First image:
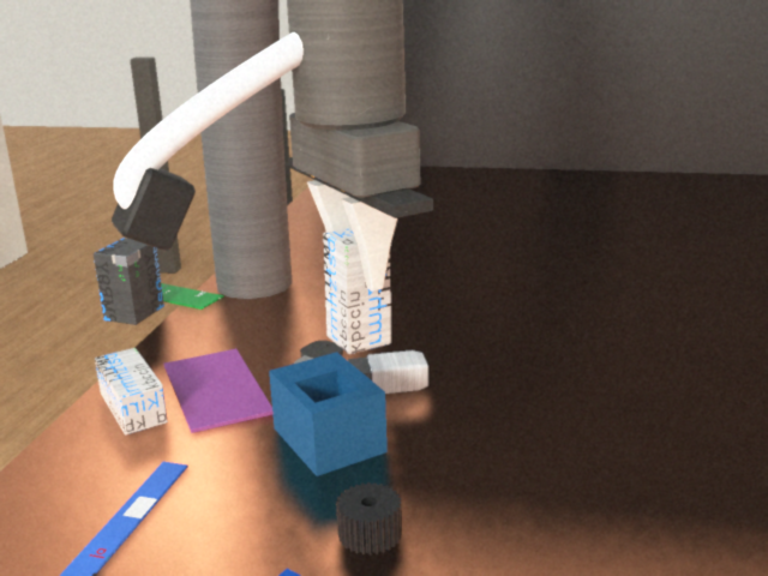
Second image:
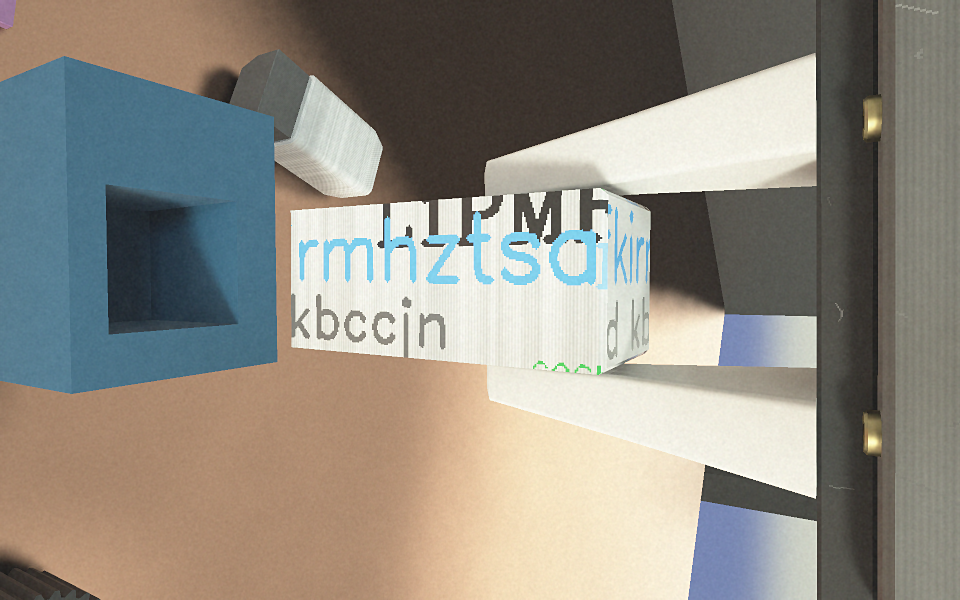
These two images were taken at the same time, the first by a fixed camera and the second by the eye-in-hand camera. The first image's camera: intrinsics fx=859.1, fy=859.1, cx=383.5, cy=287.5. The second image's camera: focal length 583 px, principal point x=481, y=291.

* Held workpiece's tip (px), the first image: x=358, y=341
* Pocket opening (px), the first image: x=326, y=385
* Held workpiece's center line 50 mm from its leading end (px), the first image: x=356, y=254
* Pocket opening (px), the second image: x=178, y=261
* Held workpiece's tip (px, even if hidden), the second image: x=336, y=278
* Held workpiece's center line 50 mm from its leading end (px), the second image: x=564, y=280
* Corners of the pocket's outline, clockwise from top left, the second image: x=105, y=184, x=236, y=201, x=238, y=324, x=108, y=334
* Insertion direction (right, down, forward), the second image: [-0.86, 0.00, 0.51]
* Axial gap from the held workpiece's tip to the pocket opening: 0.0237 m
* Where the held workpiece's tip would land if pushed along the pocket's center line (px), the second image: x=259, y=279
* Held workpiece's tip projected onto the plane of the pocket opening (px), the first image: x=360, y=379

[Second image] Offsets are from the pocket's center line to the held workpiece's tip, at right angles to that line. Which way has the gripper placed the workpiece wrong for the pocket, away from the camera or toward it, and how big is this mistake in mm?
Away from the camera, 18.9 mm.

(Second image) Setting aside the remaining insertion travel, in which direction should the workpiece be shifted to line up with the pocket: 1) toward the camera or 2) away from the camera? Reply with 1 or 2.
1

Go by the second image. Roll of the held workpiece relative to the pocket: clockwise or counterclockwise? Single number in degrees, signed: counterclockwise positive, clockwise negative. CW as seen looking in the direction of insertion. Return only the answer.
0

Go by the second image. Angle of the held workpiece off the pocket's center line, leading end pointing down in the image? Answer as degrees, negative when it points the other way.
-1

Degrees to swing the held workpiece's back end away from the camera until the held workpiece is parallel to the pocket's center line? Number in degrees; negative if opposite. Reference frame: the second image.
-1

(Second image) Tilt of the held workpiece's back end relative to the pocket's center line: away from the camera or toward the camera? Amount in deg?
Away, 1°

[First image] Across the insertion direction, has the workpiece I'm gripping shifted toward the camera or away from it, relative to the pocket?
It has shifted away from the camera.

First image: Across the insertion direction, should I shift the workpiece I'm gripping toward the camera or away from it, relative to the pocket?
I should shift it toward the camera.
